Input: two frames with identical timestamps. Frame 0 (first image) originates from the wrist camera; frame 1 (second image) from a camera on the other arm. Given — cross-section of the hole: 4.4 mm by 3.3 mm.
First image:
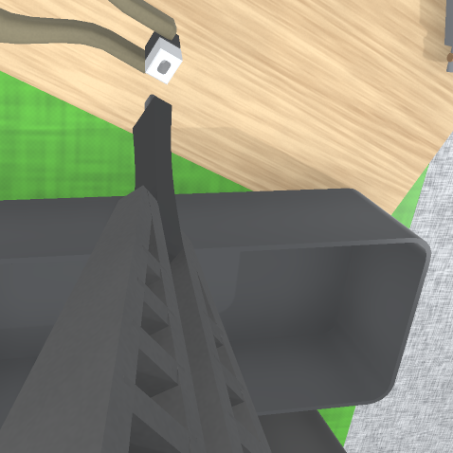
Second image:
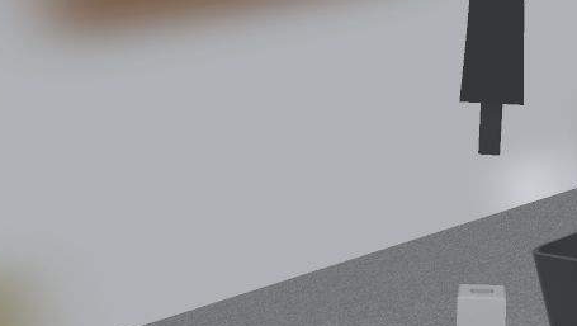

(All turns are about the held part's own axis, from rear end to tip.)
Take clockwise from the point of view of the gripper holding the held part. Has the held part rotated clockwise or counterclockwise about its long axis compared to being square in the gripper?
Counterclockwise
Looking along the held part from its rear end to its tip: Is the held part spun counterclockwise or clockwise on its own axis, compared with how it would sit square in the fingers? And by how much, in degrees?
Counterclockwise, 23°
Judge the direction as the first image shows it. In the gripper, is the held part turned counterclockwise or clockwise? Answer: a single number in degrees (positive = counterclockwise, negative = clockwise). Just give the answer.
23
